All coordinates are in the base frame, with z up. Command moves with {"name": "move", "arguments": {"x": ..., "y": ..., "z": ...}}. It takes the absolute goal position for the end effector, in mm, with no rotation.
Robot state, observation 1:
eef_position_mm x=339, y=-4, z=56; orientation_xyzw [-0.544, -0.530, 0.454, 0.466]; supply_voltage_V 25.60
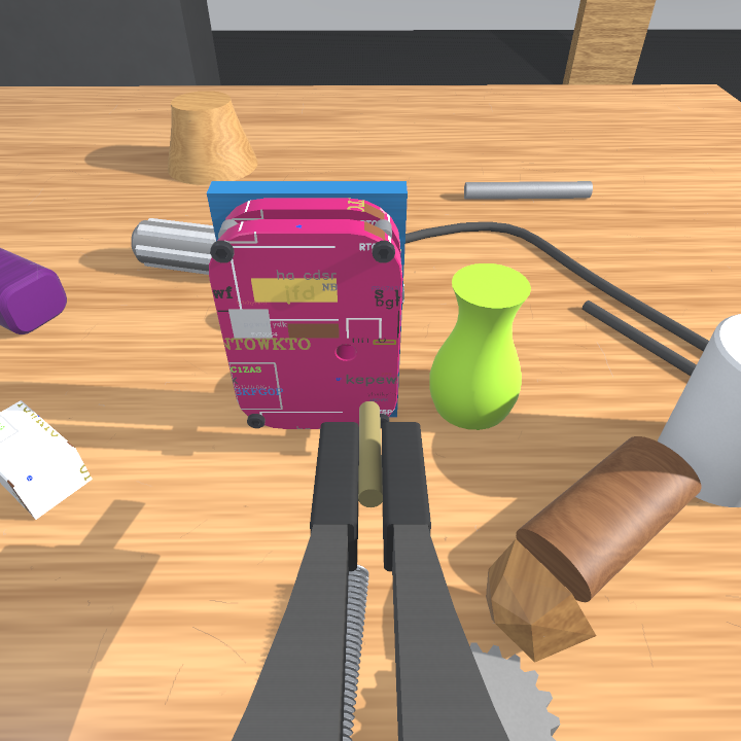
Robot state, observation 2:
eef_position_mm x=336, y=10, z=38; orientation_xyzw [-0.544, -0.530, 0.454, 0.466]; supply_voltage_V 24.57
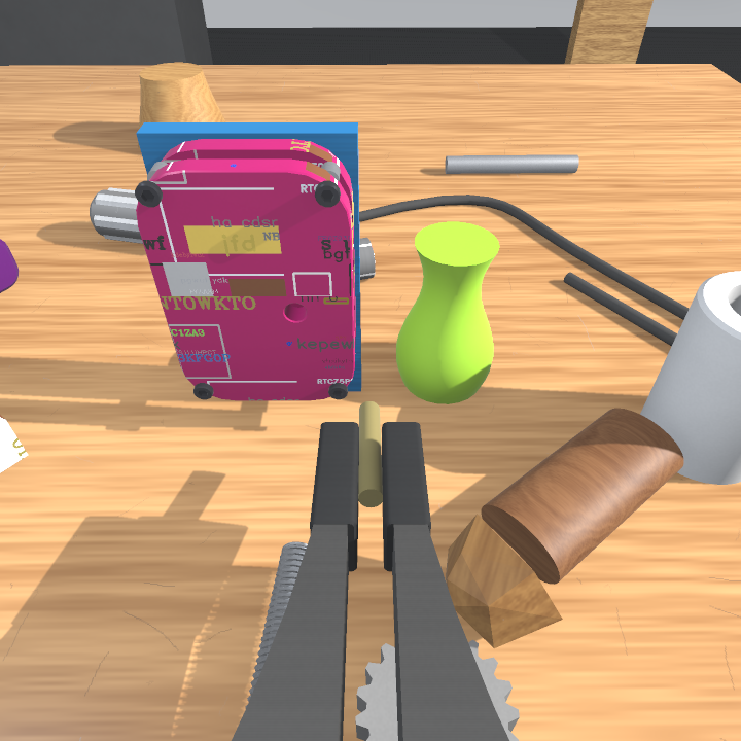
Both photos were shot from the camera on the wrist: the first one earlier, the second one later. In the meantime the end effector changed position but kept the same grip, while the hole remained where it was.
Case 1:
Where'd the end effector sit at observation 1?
x=339, y=-4, z=56
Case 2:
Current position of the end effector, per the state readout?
x=336, y=10, z=38
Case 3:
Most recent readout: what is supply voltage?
24.57 V
